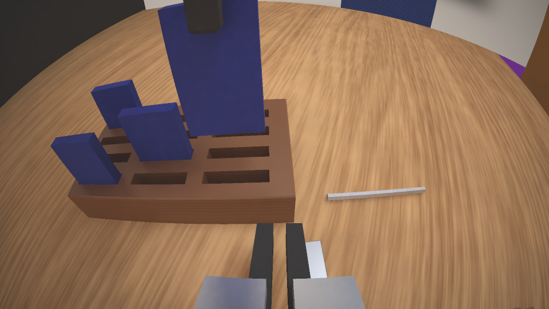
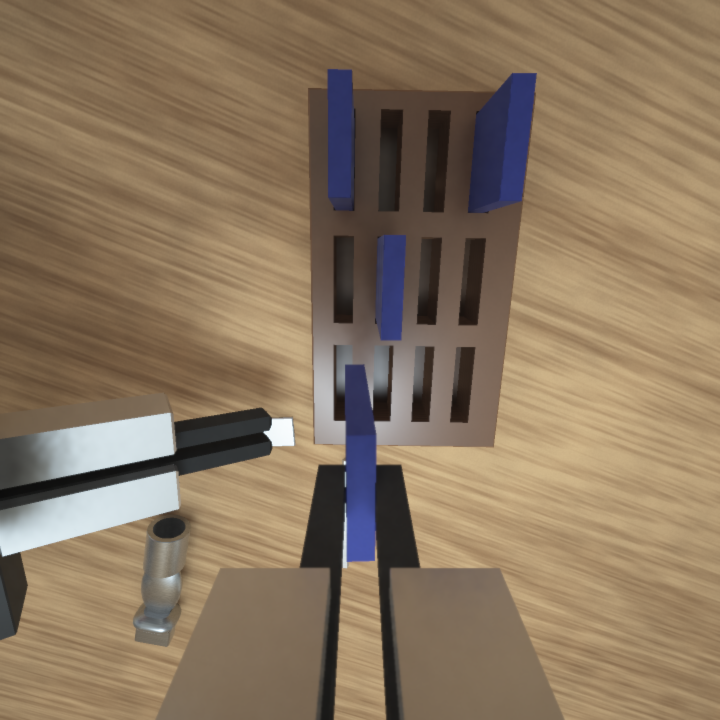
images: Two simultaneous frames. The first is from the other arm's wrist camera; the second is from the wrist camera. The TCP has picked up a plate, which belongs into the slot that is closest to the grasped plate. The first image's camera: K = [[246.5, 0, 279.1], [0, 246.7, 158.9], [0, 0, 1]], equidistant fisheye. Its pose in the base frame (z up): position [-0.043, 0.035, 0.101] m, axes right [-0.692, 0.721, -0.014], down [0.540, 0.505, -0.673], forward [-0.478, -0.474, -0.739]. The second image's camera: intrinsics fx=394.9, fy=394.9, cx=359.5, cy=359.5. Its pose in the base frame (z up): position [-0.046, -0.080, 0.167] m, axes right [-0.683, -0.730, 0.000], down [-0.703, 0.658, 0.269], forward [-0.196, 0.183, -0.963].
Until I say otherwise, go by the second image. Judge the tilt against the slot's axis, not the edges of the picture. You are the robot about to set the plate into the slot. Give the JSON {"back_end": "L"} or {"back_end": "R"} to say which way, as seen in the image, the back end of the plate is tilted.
{"back_end": "R"}
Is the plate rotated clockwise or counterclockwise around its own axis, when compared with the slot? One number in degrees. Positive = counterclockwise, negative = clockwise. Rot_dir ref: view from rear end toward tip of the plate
+1
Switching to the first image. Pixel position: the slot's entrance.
(235, 176)
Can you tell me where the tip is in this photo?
(227, 129)
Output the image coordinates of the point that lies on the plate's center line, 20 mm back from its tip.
(220, 91)
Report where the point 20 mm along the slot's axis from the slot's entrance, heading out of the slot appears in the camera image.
(228, 149)
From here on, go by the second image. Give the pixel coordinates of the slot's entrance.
(342, 383)
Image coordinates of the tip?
(354, 407)
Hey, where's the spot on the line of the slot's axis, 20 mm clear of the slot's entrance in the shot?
(340, 400)
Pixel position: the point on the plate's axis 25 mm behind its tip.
(356, 438)
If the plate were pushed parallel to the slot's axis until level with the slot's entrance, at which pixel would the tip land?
(355, 384)
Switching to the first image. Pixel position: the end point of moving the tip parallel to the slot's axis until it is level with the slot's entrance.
(236, 168)
